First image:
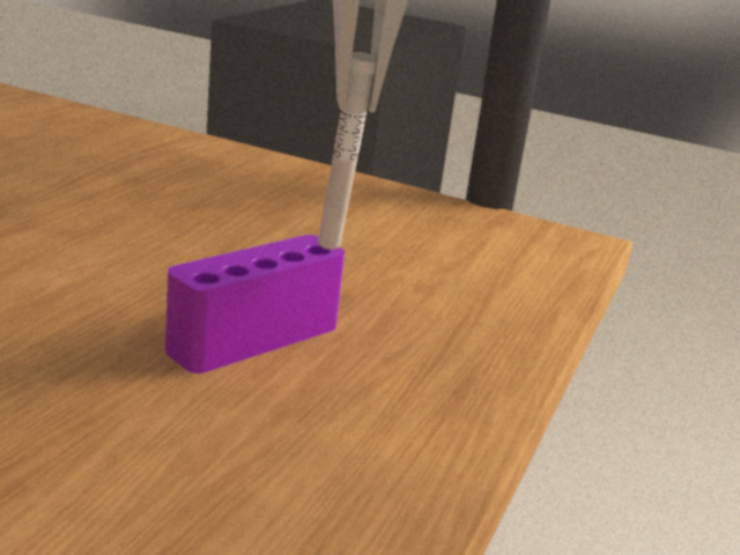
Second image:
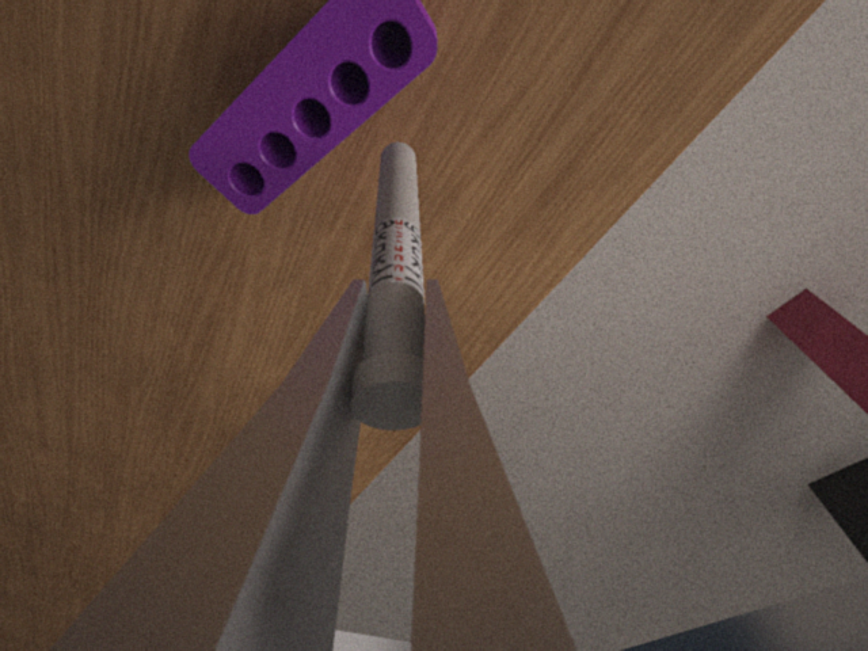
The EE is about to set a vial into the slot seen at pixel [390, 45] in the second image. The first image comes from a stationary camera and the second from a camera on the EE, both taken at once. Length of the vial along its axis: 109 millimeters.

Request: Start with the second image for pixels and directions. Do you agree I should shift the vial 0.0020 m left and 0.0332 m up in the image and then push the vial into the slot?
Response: No. Tilt the vial's rear end 3° left and 5° up in the image, pivoting on its leading end. Then make that move, and slide it straight in.
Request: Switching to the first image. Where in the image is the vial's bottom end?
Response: (328, 244)
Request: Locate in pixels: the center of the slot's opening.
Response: (317, 249)
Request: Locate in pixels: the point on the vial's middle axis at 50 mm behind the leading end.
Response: (344, 163)
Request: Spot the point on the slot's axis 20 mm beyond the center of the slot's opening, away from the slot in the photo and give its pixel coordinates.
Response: (320, 219)
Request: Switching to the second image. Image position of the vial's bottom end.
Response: (398, 158)
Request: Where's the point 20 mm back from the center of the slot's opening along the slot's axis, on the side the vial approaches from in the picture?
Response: (385, 51)
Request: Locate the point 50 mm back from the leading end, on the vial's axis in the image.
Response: (397, 231)
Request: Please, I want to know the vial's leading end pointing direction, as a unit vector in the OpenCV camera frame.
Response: [-0.06, -0.70, 0.71]
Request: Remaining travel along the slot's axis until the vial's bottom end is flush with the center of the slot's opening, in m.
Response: 0.0182 m
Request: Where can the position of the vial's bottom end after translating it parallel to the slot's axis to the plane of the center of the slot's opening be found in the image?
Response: (401, 144)
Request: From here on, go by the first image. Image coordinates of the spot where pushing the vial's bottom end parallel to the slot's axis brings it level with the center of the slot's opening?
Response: (325, 273)
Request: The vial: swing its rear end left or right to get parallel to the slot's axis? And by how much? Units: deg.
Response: Left, 4°
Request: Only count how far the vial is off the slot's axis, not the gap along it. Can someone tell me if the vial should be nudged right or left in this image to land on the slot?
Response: It should be nudged left.
